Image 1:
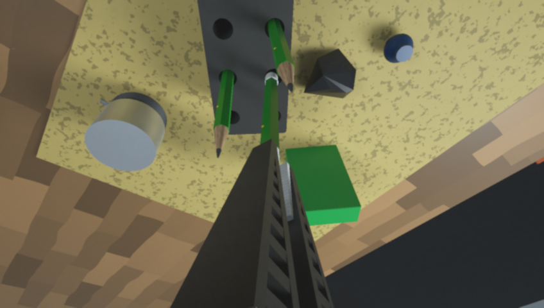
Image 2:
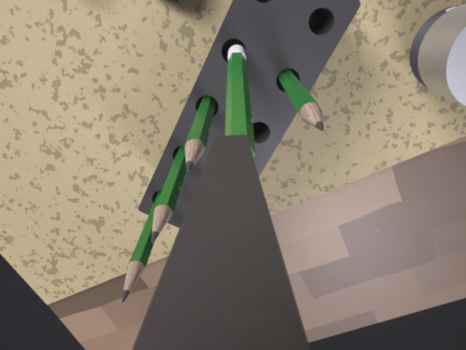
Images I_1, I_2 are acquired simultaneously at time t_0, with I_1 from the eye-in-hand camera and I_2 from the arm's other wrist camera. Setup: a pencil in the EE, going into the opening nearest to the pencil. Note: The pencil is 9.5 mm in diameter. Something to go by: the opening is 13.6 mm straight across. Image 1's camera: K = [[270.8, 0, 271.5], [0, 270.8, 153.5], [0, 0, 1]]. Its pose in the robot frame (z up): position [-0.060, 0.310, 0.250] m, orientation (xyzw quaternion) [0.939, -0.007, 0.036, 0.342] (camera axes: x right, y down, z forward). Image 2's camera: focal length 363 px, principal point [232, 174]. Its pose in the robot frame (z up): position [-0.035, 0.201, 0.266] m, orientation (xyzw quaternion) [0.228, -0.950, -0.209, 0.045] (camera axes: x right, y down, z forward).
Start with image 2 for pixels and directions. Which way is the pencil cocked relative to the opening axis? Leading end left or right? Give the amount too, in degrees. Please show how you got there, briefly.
Leading end at [236, 53]
50 mm back along its center line: [237, 84]
If it were straight, that would be at [236, 66]
The difference has a component of 1.1 px right
At about 2.32 px/mm, that's 1.1 / 2.32 = 0.5 mm
Its rear end leans asin(0.5 / 50) = 1° that way, so its leading end points left
Answer: Left, 1°

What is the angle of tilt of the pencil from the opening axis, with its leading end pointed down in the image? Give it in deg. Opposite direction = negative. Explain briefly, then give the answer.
Leading end at [236, 53]
50 mm back along its center line: [237, 84]
If it were straight, that would be at [236, 66]
The difference has a component of 18.5 px down in the image
At about 2.37 px/mm, that's 18.5 / 2.37 = 7.8 mm
Its rear end leans asin(7.8 / 50) = 9° that way, so its leading end points up in the image
Answer: -9

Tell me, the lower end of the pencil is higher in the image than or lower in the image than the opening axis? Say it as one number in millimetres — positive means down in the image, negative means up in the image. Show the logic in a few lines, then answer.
Leading end at [236, 53], opening at [233, 51]
Gap along the axis ≈ 1.1 mm
Pushed straight in, it lands at [236, 52]
Its miss has a component of 1.4 px down in the image
Scale that way ≈ 1.9 px/mm
Offset = 1.4 / 1.9 = 0.7 mm
Answer: 0.7
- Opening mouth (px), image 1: [273, 77]
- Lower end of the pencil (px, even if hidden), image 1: [271, 78]
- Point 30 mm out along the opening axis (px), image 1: [277, 96]
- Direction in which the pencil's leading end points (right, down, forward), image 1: [0.01, -0.53, 0.85]
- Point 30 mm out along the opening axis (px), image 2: [233, 58]
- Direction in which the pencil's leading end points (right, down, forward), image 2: [0.00, -0.56, 0.83]
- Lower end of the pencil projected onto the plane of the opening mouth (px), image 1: [271, 77]
